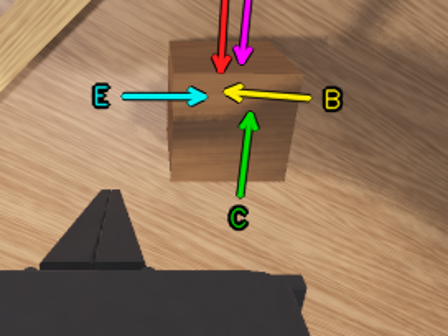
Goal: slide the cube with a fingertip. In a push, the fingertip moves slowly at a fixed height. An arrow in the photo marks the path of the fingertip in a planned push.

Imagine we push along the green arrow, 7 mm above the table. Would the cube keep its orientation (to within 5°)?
No.

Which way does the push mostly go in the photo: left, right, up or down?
up

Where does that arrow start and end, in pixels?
From [240, 195] to [250, 114]
